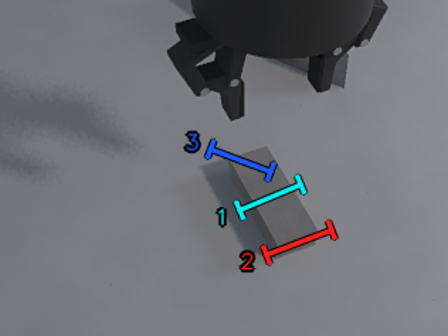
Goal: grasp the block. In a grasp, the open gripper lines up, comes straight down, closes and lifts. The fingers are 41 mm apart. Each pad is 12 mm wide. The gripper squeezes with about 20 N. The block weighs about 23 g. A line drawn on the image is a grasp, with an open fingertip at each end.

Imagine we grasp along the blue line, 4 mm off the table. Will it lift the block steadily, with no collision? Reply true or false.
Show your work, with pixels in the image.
Open fingertips: (210, 149) and (270, 171)
Way in: a finger hits the block at (267, 166).
Answer: false
